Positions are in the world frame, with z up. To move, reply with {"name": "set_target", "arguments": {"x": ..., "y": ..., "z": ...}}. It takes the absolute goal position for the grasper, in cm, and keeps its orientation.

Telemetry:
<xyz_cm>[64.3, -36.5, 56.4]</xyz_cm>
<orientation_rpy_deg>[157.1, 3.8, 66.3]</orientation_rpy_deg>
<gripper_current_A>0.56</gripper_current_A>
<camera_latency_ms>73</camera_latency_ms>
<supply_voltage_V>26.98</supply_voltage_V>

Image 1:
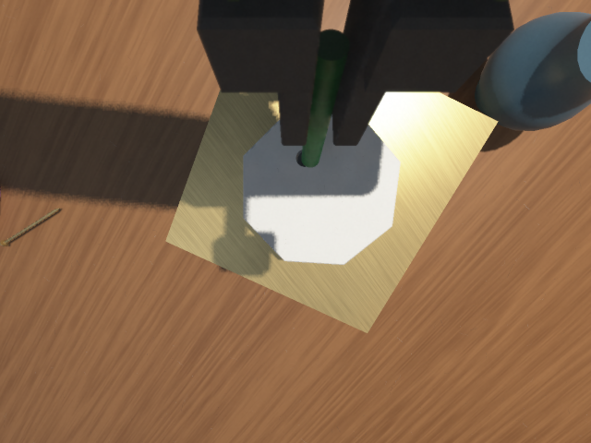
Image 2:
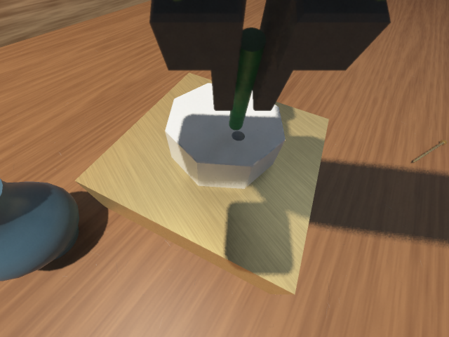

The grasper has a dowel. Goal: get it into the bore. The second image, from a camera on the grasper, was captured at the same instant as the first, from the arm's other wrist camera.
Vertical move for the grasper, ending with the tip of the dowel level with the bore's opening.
{"name": "set_target", "arguments": {"x": 64.3, "y": -36.5, "z": 55.4}}
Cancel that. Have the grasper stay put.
{"name": "set_target", "arguments": {"x": 64.3, "y": -36.5, "z": 56.4}}
